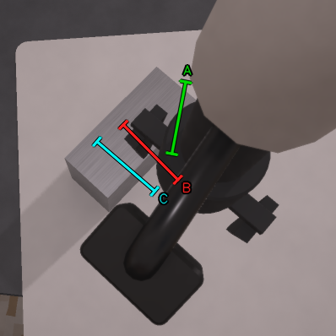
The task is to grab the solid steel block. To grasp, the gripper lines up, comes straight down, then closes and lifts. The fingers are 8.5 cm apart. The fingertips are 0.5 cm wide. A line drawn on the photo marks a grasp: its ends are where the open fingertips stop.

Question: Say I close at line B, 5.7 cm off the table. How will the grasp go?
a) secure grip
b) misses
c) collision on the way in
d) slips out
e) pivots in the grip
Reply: c
